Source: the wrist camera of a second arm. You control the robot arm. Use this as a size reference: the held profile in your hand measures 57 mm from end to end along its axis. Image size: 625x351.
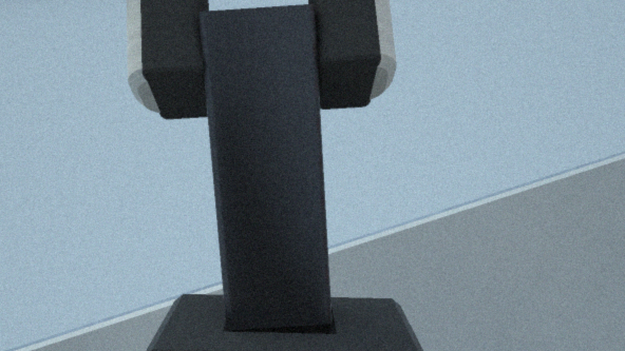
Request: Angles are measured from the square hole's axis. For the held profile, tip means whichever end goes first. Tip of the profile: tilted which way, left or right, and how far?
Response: 5° to the right

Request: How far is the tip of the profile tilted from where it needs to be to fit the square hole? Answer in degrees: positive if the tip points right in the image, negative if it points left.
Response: +5°

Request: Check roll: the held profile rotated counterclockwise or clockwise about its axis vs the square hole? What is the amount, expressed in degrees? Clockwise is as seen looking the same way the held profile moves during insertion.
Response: 0°

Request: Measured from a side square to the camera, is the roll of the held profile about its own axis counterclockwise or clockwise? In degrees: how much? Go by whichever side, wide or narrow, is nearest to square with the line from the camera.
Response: 2° clockwise

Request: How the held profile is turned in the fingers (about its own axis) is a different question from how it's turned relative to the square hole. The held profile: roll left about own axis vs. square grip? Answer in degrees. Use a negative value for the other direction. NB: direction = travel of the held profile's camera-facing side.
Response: 2
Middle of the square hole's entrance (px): (280, 315)
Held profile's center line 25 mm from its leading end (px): (271, 187)
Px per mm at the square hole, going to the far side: 1.5
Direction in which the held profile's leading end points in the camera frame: [0.06, 0.98, 0.21]
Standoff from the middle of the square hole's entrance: 1 mm
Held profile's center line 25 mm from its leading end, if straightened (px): (282, 186)
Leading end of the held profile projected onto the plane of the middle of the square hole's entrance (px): (279, 315)
